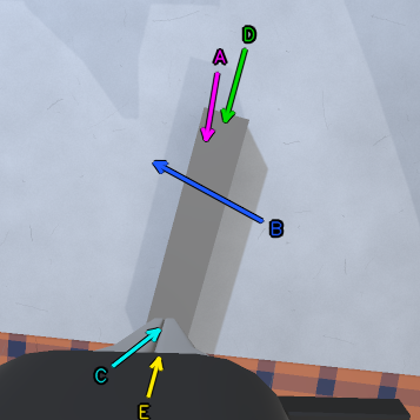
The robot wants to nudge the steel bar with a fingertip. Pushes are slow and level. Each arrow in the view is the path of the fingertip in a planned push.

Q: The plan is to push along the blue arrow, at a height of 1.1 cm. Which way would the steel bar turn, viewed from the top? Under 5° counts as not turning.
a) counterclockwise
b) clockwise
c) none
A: a
